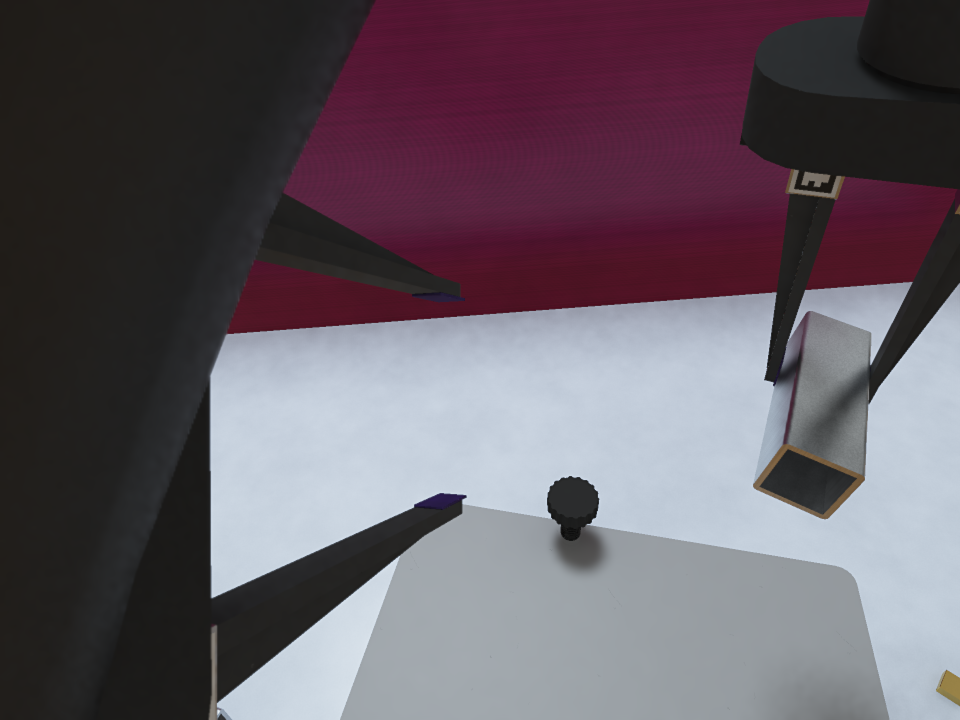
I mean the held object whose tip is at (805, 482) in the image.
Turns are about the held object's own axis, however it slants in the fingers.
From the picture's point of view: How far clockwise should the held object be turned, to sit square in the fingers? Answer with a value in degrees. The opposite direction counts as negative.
-11

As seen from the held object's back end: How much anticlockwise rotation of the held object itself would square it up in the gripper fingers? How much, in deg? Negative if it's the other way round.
-11

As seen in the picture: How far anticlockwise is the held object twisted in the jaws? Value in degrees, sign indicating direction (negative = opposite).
-11

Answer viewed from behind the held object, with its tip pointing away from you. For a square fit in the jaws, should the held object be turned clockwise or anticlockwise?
clockwise
